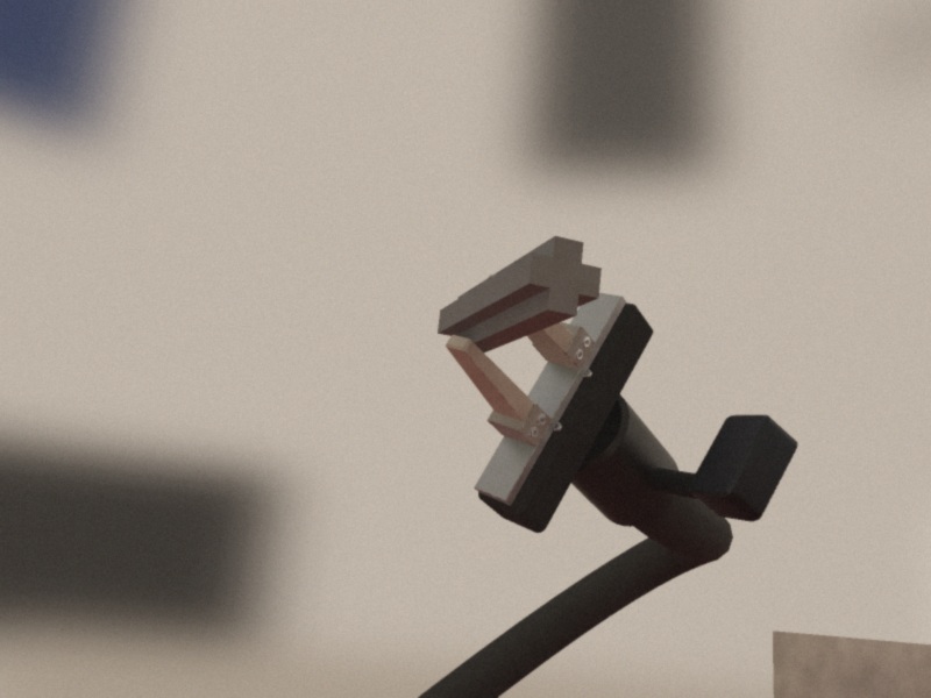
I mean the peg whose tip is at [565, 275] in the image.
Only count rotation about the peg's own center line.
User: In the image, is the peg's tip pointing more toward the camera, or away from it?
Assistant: Toward
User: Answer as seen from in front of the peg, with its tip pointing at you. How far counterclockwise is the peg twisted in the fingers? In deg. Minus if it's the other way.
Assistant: 25
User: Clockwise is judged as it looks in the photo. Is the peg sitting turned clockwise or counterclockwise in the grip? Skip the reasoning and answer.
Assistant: Counterclockwise
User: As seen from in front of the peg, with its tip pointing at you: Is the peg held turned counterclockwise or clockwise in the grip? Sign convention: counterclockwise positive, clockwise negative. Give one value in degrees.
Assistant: 25
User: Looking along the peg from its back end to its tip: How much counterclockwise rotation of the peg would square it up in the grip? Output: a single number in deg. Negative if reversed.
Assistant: 25
